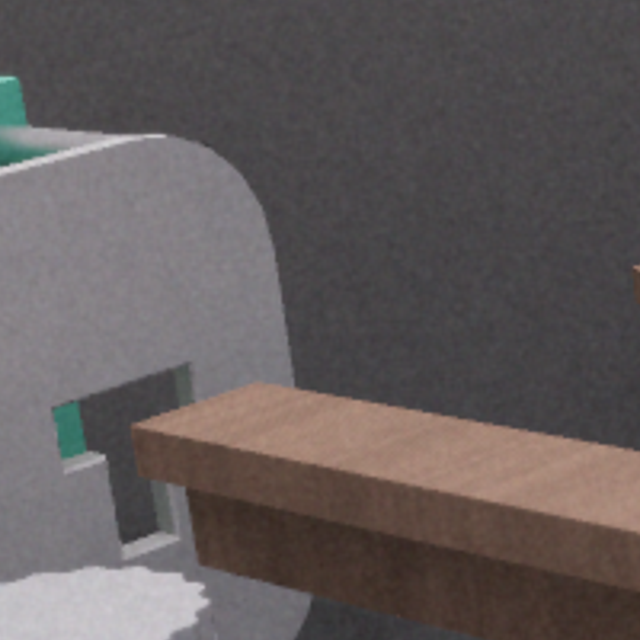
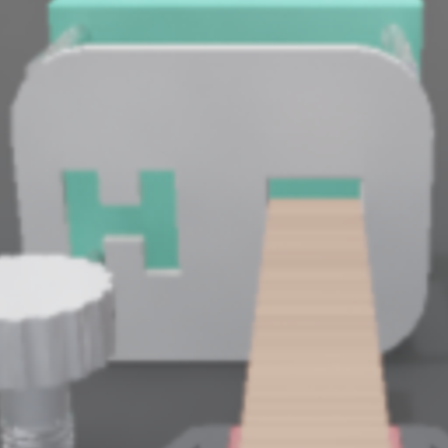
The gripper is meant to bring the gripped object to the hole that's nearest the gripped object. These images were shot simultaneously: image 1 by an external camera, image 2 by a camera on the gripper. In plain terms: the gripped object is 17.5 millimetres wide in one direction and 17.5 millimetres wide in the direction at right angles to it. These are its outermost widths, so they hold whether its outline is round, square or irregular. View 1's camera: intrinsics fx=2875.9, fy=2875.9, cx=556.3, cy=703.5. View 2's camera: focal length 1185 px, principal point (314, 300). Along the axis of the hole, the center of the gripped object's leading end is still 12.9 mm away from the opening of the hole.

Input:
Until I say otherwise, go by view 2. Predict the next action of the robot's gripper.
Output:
It's lined up and straight, so push it straight in.
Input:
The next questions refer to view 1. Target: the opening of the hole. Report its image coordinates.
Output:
(138, 467)
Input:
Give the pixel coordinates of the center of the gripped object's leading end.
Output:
(207, 480)
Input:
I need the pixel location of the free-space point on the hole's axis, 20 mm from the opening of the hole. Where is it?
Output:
(248, 492)
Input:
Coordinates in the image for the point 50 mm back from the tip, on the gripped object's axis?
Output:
(522, 551)
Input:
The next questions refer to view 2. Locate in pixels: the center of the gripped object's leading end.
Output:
(314, 242)
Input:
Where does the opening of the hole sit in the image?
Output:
(315, 223)
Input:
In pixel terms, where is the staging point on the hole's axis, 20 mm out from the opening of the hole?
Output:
(315, 256)
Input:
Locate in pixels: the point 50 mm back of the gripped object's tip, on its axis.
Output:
(314, 350)
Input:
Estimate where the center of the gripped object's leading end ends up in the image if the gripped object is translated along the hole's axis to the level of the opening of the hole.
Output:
(314, 221)
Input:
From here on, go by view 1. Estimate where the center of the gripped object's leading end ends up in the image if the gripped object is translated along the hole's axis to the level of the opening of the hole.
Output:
(137, 464)
